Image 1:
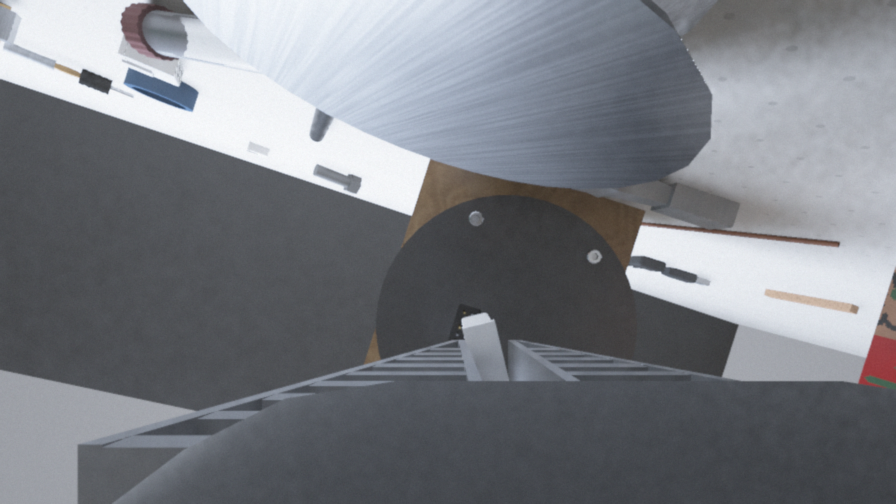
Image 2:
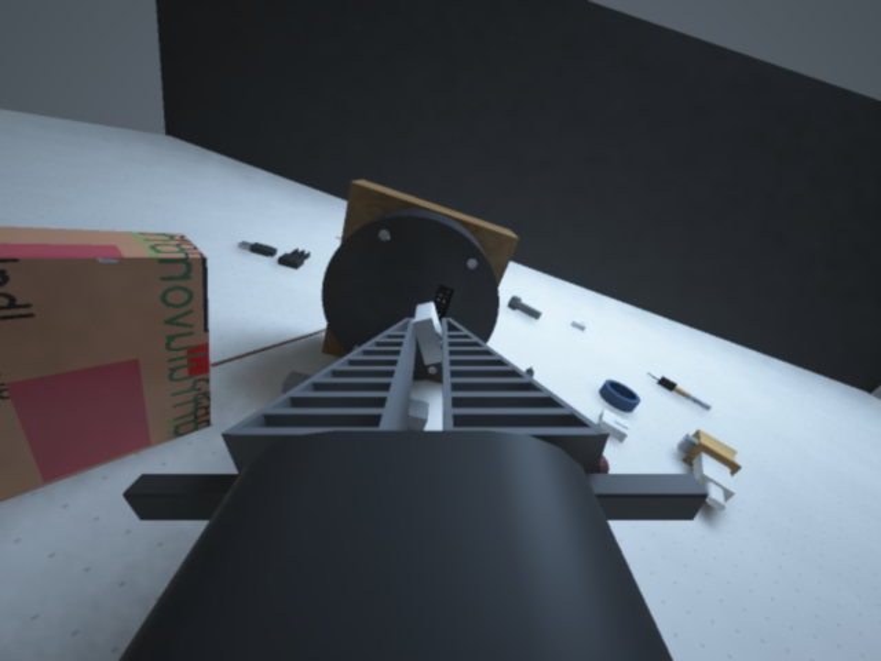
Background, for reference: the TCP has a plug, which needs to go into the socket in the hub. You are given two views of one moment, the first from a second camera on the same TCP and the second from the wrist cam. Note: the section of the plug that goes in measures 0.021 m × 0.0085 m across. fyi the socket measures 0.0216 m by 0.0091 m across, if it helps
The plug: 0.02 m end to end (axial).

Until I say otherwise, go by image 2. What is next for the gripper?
Twist the plug 31 deg clockwise, as seen from its tail end. Shift the plug 5 mm right and 1 mm to the near side. Then push it straight in.

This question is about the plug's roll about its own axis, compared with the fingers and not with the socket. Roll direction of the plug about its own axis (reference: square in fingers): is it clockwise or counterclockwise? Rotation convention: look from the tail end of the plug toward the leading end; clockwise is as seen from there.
Counterclockwise

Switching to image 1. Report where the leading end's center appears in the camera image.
(481, 346)

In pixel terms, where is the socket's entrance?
(462, 333)

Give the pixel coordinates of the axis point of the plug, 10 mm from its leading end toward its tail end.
(484, 355)

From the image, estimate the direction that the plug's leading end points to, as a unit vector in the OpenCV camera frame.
[0.00, 0.00, 1.00]

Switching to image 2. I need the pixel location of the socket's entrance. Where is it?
(440, 303)

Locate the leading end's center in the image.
(430, 322)

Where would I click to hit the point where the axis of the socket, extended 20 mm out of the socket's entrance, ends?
(440, 319)

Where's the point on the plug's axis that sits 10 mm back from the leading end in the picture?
(429, 331)

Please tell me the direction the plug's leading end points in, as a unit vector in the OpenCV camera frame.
[0.00, -0.46, 0.89]

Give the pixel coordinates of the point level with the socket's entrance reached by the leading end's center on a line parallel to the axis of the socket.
(431, 304)

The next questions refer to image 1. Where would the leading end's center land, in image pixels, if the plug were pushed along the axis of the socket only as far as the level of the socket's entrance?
(476, 332)

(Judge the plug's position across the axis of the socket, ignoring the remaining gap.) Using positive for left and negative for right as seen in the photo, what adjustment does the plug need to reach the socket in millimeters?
+5 mm

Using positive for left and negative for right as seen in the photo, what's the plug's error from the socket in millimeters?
-5 mm
